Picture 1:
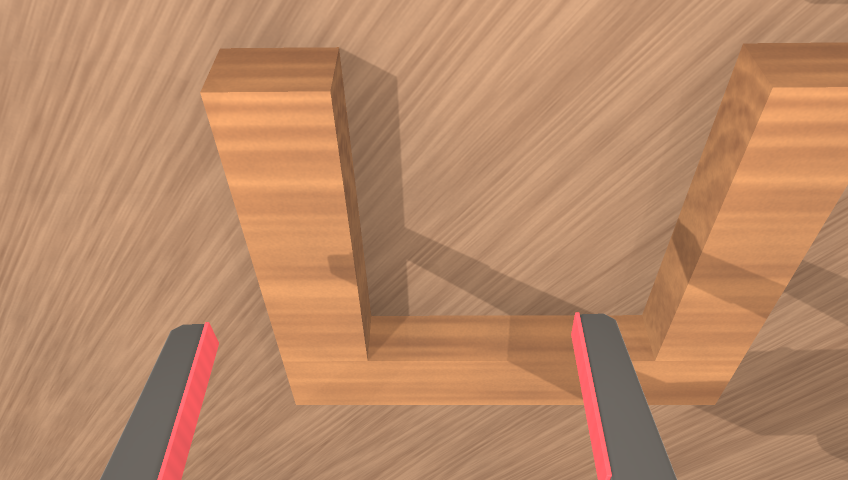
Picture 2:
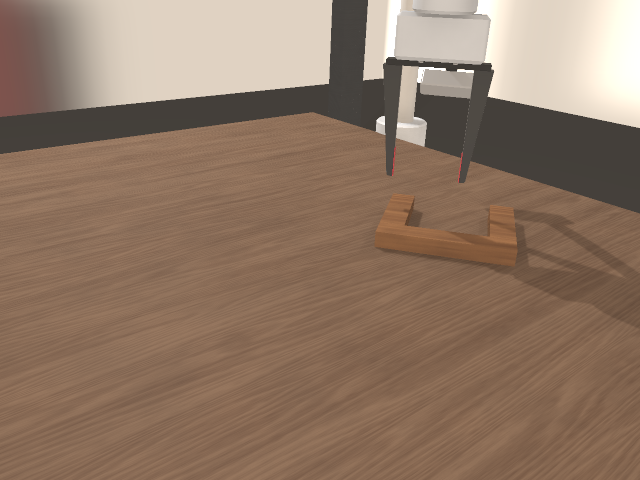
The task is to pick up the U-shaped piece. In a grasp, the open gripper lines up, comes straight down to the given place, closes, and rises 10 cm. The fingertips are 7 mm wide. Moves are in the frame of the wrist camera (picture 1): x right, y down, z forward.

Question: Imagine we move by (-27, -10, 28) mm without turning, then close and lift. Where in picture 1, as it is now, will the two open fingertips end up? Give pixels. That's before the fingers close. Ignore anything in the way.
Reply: (140, 273) and (431, 264)

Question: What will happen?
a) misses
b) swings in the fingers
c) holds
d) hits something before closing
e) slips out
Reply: a

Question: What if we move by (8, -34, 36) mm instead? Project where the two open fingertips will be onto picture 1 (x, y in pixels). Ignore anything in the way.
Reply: (290, 178) and (569, 168)

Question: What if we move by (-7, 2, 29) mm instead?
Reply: (224, 322) and (516, 315)

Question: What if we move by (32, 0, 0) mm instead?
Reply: (376, 332) and (738, 323)

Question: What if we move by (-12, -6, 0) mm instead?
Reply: (153, 299) and (509, 290)

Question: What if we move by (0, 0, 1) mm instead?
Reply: (216, 331) and (571, 322)
